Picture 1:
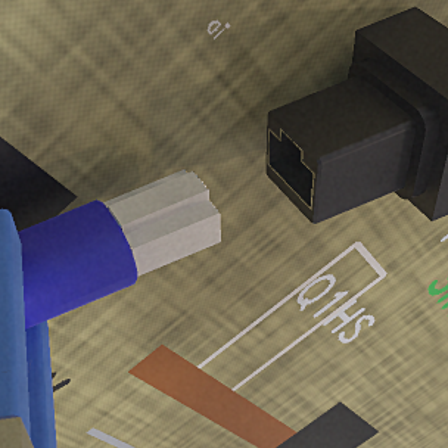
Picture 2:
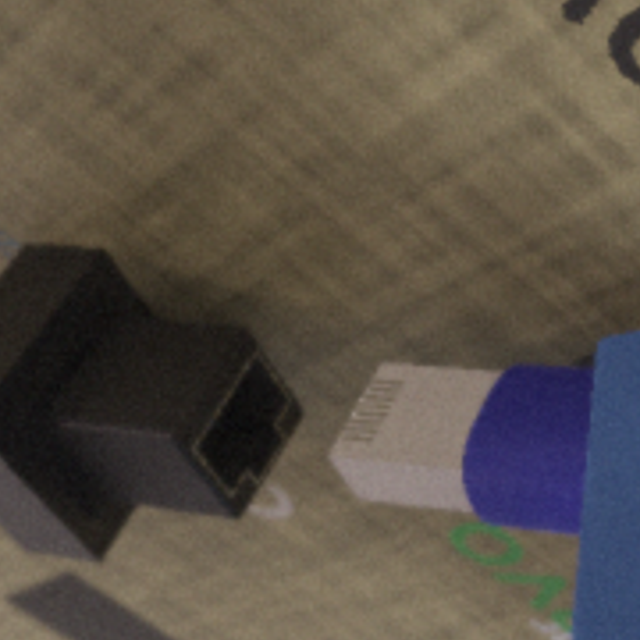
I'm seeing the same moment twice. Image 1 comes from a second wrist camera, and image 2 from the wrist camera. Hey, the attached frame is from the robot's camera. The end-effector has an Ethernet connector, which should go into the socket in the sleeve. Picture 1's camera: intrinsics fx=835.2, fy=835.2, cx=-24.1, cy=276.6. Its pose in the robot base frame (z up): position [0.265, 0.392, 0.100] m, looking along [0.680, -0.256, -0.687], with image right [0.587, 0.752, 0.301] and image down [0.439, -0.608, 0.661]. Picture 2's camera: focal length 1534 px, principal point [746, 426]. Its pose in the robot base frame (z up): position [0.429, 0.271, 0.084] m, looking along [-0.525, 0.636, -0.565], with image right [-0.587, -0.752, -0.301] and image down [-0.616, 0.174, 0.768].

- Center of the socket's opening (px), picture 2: [243, 423]
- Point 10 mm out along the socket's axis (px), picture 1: [233, 191]
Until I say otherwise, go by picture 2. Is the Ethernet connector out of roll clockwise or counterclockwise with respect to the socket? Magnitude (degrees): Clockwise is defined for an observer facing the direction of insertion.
0.0°
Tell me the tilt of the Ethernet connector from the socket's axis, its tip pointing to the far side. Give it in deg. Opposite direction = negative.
0.4
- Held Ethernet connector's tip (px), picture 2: [368, 430]
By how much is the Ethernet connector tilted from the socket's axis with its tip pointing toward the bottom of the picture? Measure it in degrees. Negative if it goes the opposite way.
0.8
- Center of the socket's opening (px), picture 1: [290, 168]
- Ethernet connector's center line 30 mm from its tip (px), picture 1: [31, 275]
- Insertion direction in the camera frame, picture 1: [0.93, -0.38, 0.04]
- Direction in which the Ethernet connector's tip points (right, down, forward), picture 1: [0.92, -0.38, 0.03]
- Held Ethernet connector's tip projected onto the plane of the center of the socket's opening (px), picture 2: [242, 416]
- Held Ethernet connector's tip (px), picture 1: [203, 204]
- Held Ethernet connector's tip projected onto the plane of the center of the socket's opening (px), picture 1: [288, 170]
